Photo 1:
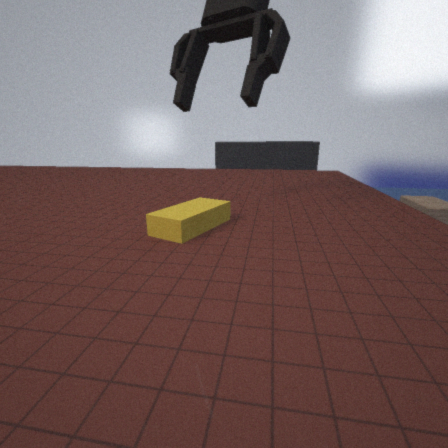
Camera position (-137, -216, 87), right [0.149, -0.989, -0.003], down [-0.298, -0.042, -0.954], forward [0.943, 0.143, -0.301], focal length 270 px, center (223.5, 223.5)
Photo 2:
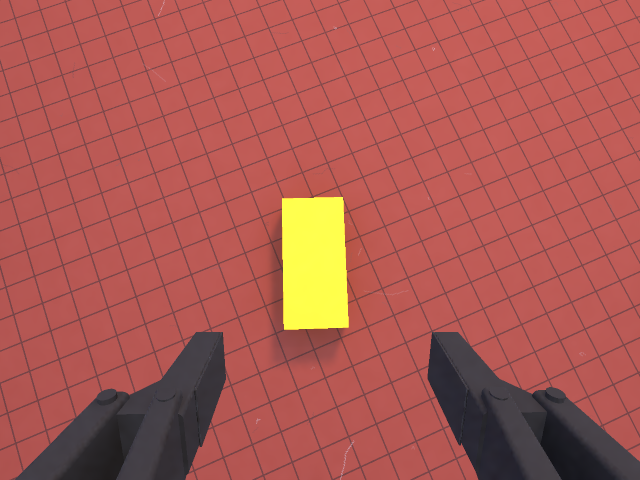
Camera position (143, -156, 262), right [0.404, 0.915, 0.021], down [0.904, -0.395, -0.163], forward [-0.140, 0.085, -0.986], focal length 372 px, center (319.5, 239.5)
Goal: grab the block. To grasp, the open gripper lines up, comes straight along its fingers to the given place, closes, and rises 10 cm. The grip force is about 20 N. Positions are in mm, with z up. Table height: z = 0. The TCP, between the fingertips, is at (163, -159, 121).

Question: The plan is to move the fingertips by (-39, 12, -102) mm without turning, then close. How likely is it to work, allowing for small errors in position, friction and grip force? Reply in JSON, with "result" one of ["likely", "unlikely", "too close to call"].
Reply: {"result": "likely"}

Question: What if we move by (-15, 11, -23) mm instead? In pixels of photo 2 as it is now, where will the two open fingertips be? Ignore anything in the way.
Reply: (248, 305) and (421, 305)

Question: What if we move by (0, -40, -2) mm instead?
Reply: (121, 401) and (329, 400)

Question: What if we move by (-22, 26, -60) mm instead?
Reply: (280, 281) and (419, 281)

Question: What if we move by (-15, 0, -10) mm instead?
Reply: (216, 316) and (404, 316)

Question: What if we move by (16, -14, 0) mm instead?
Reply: (205, 415) and (415, 414)

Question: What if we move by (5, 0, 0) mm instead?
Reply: (229, 368) and (435, 367)

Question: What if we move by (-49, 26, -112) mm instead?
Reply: (272, 248) and (381, 248)
